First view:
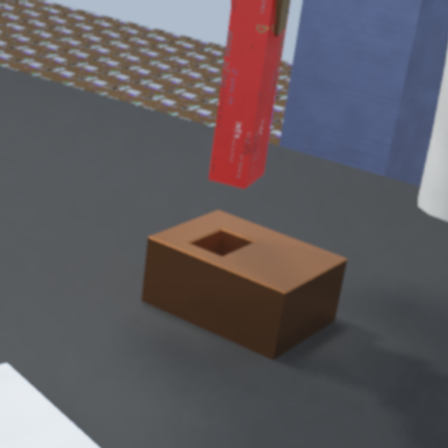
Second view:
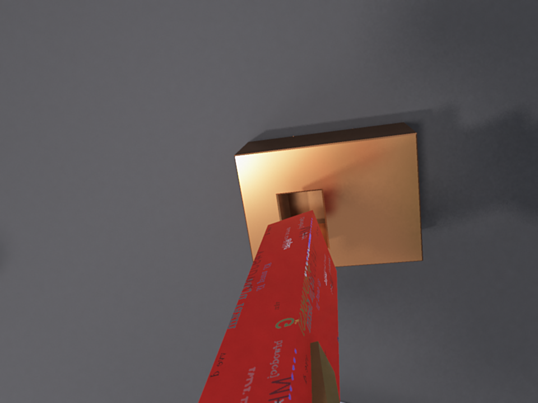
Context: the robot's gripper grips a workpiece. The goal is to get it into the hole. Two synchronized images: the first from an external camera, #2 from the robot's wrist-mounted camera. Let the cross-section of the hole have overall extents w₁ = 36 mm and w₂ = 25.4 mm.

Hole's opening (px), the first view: (221, 241)
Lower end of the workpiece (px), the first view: (236, 176)
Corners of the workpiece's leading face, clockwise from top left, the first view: (208, 179), (228, 165), (263, 174), (244, 189)
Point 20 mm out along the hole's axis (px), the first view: (226, 211)
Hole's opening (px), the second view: (303, 222)
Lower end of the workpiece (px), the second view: (302, 248)
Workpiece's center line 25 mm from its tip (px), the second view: (298, 271)
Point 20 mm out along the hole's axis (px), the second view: (300, 235)
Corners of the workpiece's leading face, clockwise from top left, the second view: (267, 224), (312, 209), (336, 271), (292, 284)
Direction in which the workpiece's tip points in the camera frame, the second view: [0.14, -0.31, 0.94]
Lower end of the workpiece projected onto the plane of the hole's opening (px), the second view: (307, 218)
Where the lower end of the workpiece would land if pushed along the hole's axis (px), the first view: (227, 242)
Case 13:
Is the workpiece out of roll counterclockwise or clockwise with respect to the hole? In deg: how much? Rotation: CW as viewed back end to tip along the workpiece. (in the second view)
Counterclockwise, 14 deg
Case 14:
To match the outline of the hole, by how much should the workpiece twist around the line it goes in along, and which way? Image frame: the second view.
Clockwise, 14°.
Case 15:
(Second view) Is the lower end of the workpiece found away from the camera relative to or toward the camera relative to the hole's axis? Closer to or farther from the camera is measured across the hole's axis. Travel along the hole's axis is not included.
Toward
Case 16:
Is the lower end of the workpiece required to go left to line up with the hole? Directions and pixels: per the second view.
Yes
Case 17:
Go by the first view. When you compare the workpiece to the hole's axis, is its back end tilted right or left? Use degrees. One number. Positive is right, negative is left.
0
